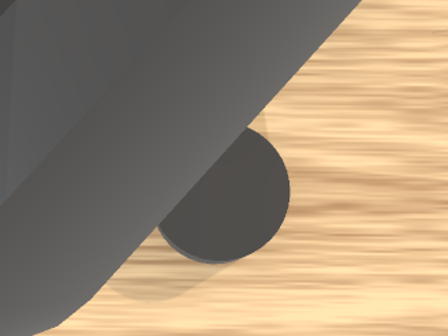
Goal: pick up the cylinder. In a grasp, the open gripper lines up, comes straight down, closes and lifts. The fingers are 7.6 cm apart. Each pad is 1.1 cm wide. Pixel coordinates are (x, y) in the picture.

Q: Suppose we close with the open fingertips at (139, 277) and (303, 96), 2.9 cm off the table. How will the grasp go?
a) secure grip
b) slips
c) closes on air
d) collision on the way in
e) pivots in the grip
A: c
